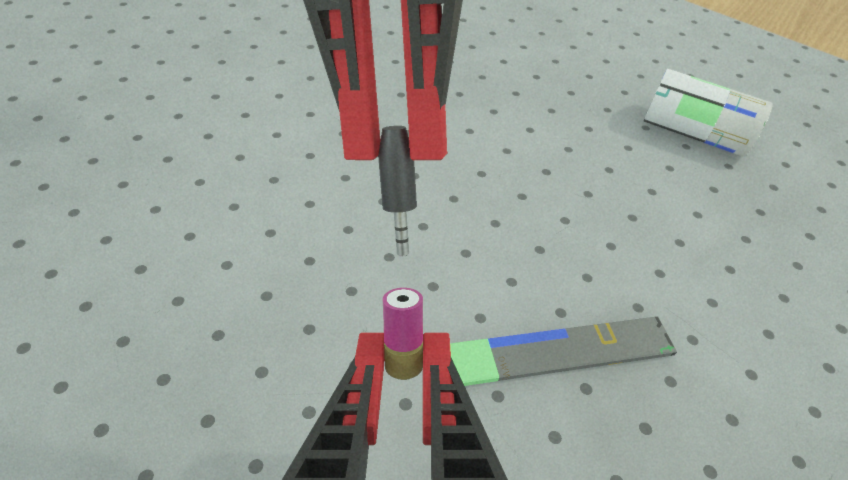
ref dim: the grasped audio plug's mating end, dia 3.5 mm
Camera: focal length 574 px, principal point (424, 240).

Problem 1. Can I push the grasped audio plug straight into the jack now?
No. Tilt the grasped audio plug's tail end 3° right and 7° towards the camera, pivoting on its tip. Shift the grasped audio plug 2.2 mm away from the camera. Then slide it straight in.

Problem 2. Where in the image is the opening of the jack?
(402, 298)

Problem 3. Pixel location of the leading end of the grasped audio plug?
(403, 255)

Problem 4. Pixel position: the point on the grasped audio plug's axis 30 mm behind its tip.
(395, 148)

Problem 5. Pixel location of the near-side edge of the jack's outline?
(402, 302)

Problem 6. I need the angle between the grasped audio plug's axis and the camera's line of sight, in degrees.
67°

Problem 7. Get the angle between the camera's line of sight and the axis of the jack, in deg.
56°

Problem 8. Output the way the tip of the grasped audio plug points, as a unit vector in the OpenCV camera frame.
[0.05, 0.93, 0.37]

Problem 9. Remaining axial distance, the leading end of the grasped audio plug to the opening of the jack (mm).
16.0 mm

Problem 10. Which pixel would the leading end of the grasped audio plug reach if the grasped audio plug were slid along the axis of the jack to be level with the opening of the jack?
(403, 302)

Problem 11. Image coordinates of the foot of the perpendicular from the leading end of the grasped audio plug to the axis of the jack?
(402, 251)
